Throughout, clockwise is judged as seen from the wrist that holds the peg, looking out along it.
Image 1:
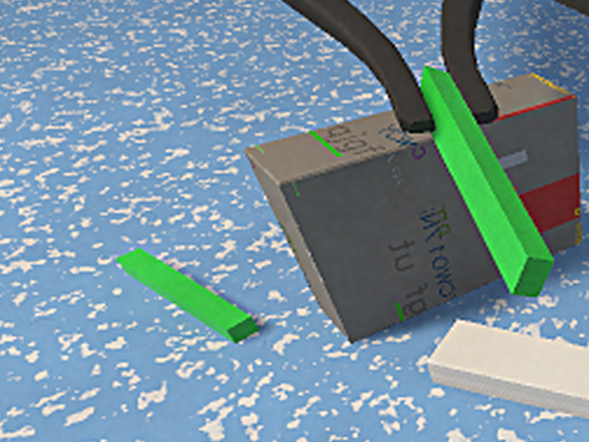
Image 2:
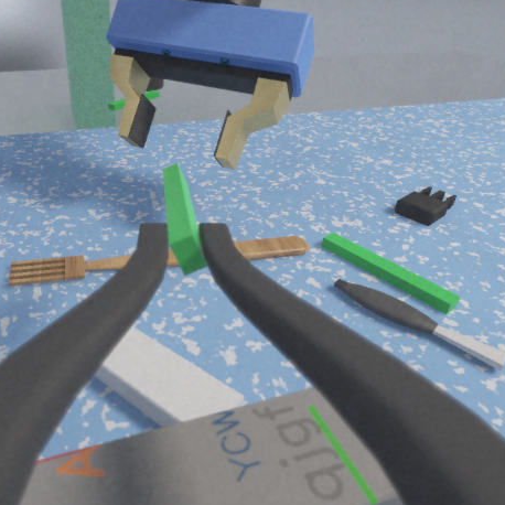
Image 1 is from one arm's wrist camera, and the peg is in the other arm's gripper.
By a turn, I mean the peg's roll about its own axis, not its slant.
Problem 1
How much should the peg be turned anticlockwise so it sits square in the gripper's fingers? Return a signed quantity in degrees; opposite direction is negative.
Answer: -25
